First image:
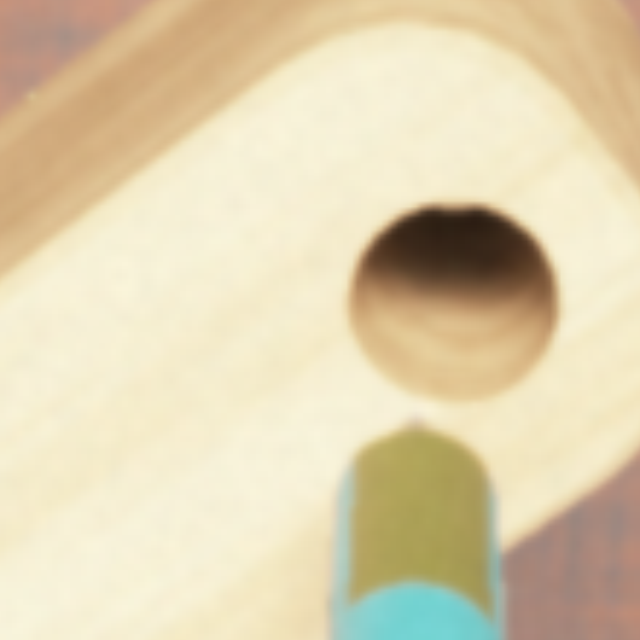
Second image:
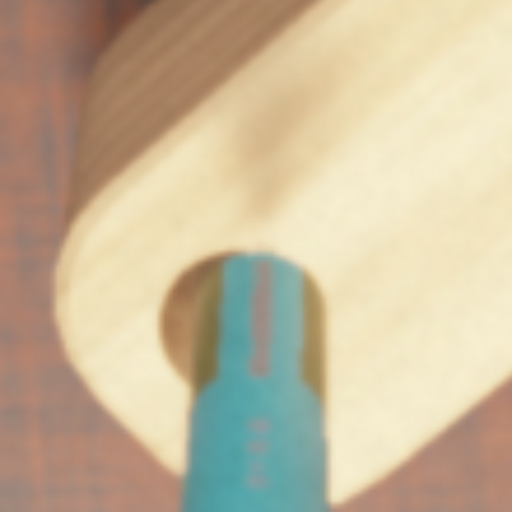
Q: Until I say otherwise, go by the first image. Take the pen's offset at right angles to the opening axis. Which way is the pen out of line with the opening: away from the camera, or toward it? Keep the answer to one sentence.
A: It is out of line away from the camera.

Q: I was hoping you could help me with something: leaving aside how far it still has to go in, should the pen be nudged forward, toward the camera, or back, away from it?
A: forward

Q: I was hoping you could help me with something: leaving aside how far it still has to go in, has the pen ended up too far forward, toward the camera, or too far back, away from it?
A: back

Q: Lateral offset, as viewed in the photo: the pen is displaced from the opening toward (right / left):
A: Left

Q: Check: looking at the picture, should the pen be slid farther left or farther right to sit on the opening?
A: Farther right

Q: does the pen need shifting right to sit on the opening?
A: yes
